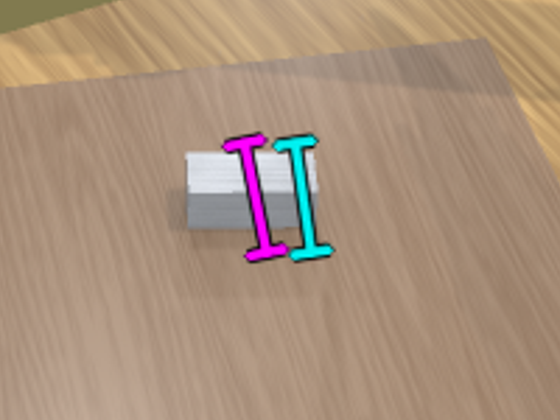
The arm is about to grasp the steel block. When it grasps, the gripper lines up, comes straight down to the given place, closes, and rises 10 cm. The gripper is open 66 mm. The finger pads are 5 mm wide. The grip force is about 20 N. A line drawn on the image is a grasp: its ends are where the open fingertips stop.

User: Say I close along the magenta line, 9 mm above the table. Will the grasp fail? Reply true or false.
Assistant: false
